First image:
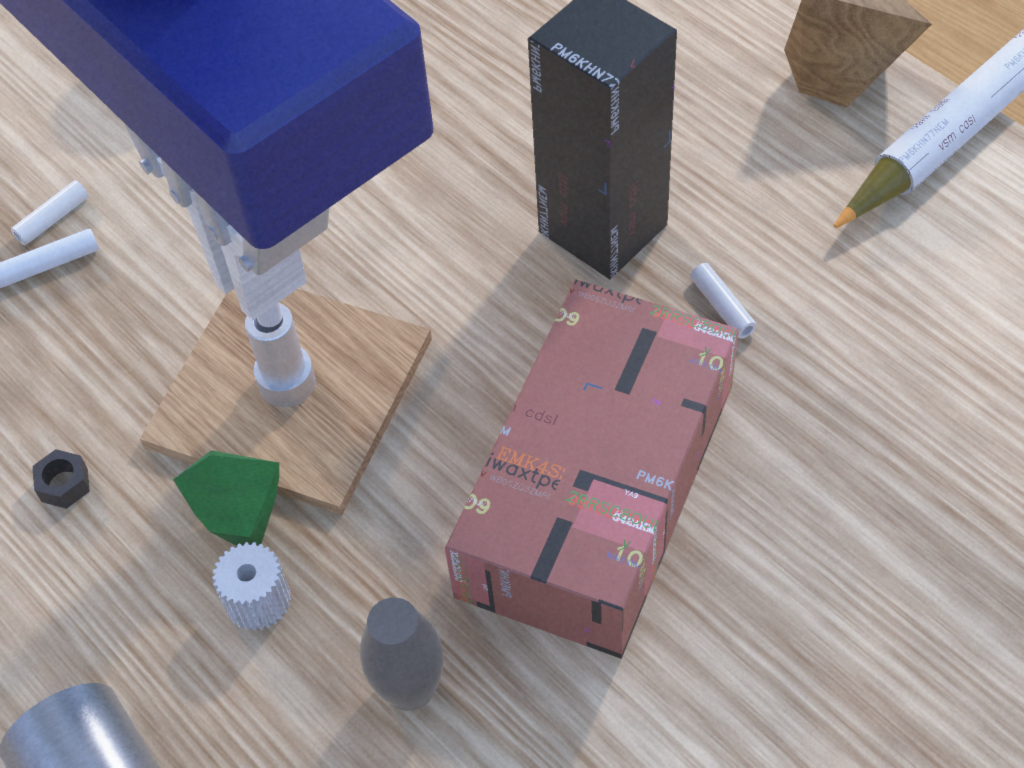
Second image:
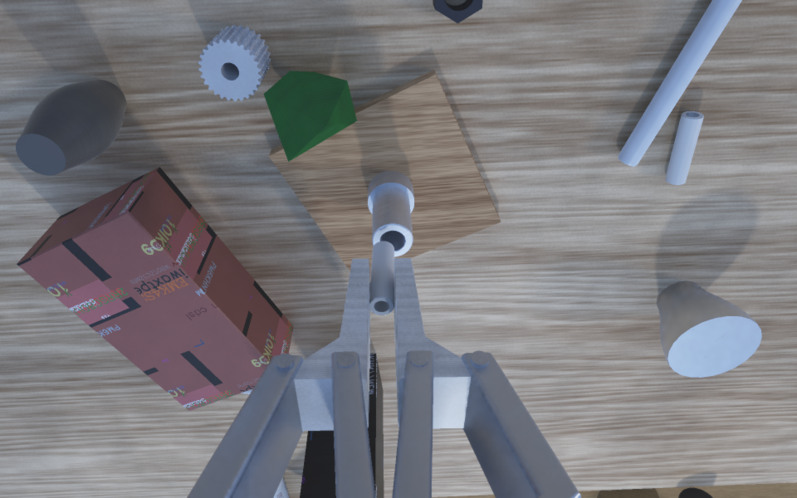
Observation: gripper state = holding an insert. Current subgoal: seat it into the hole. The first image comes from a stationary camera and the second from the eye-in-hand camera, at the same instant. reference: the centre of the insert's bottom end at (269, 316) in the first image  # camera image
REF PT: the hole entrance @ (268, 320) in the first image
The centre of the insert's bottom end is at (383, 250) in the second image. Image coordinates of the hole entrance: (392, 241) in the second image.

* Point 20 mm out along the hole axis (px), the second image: (393, 275)
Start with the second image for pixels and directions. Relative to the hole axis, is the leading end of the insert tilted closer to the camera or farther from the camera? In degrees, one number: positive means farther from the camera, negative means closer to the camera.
0
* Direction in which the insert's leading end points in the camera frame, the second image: [0.00, -0.60, 0.80]
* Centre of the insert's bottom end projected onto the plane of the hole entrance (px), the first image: (273, 327)
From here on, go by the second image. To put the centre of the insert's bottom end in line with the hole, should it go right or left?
Right
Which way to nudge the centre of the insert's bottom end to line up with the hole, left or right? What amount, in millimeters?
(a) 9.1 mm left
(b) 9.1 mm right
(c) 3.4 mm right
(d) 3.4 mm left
c
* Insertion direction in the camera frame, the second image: [-0.02, -0.60, 0.80]
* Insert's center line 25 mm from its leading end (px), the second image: (381, 296)
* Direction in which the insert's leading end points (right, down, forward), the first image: [0.03, 0.52, 0.85]
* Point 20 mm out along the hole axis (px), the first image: (256, 283)
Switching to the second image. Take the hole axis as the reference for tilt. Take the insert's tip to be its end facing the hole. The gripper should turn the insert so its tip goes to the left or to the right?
So the tip goes to the left.
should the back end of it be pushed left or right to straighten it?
right
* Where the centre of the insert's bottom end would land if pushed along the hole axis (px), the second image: (383, 240)
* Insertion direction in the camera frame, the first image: [0.05, 0.54, 0.84]
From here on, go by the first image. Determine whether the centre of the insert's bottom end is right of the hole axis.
Yes
